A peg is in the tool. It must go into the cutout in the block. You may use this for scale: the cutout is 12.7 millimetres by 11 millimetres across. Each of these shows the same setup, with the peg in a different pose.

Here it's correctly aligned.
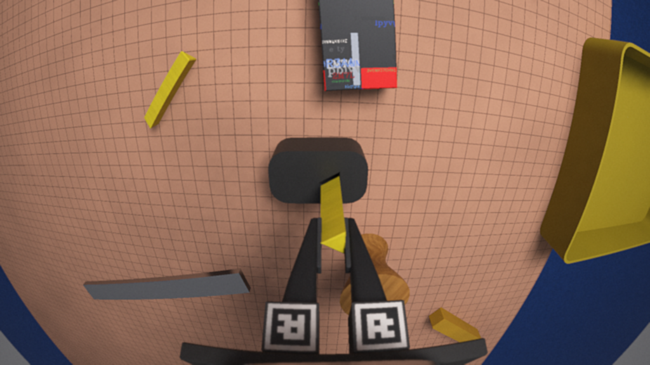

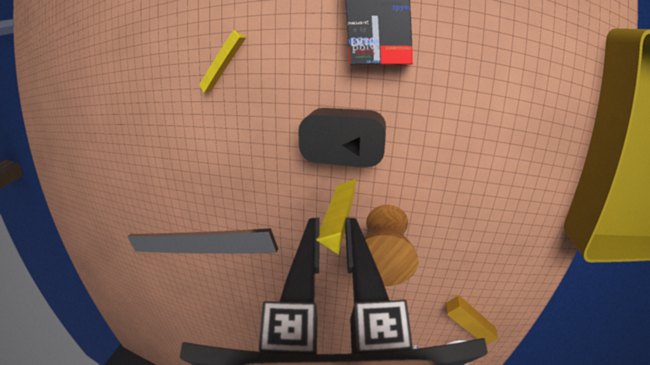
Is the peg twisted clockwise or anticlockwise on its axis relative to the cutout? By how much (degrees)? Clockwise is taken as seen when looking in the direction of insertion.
clockwise, 3.3°

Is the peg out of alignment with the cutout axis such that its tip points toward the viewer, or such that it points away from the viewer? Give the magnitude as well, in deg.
away, 0.1°

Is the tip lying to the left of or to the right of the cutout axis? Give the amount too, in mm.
right, 4.7 mm
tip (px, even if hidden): (349, 186)
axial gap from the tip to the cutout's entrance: 29.3 mm

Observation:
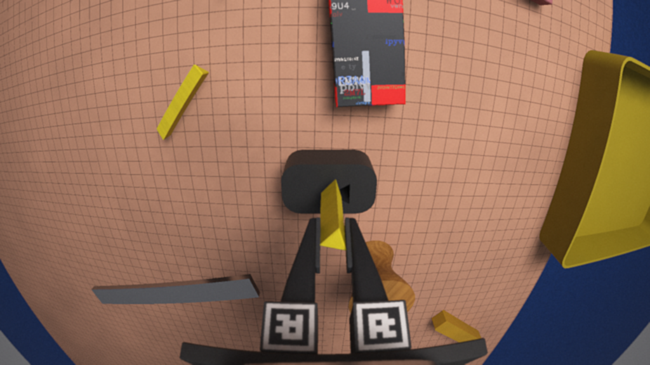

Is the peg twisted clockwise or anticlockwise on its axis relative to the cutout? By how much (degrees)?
anticlockwise, 16.9°

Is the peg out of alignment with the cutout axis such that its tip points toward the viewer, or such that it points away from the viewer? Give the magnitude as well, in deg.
away, 3.7°

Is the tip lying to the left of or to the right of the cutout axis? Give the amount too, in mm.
left, 5.2 mm
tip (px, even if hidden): (332, 189)
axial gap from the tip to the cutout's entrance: 6.5 mm

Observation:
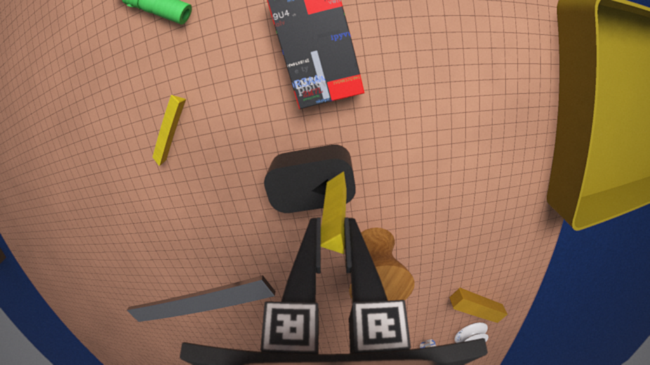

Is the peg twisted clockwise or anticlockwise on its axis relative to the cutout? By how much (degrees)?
clockwise, 1.8°

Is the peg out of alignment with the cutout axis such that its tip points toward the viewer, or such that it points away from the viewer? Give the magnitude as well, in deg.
toward, 3.0°

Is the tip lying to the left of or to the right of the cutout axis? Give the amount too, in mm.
right, 8.4 mm
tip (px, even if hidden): (339, 180)
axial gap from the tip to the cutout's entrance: 14.2 mm

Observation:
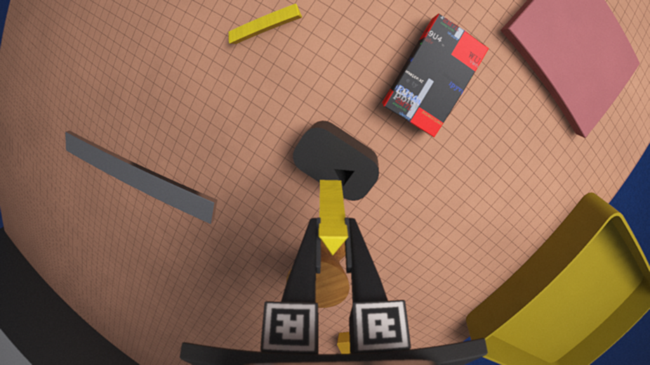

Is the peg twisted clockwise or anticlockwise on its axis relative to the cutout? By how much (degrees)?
anticlockwise, 0.2°

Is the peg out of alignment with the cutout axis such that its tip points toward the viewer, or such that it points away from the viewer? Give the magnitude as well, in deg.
toward, 1.6°

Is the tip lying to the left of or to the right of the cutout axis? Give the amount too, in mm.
left, 5.9 mm
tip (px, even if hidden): (330, 185)
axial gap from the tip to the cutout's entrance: 26.8 mm

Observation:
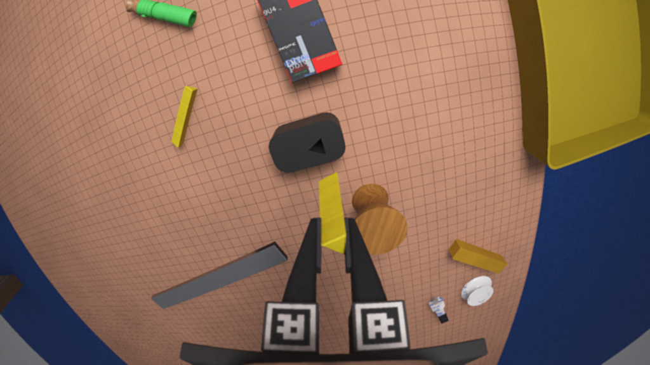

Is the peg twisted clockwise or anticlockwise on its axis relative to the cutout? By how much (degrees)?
clockwise, 16.6°

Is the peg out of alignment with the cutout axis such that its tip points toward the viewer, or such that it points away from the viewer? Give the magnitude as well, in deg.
toward, 3.6°

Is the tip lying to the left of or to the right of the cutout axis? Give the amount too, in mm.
right, 6.9 mm
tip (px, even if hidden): (330, 180)
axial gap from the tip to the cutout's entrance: 56.5 mm

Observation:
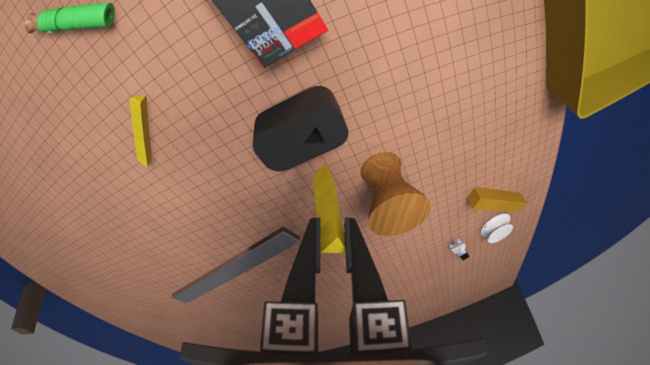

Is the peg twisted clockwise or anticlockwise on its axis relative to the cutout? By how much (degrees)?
clockwise, 2.6°

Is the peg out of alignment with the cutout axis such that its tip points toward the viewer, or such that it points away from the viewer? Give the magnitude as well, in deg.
away, 5.8°

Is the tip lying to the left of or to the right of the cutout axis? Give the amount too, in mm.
right, 1.0 mm
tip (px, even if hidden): (323, 171)
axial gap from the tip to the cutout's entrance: 21.9 mm

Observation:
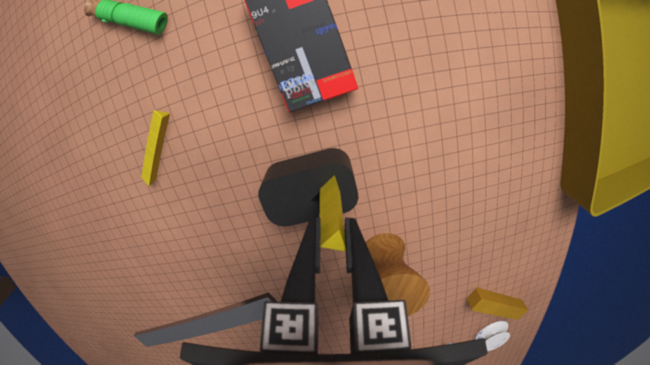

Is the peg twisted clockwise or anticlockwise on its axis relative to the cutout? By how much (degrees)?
anticlockwise, 1.6°

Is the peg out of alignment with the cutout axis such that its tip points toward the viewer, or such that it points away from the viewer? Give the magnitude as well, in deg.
0.0°

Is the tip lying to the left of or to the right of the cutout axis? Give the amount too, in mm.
right, 4.5 mm
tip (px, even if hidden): (331, 185)
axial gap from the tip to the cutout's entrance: 0.2 mm
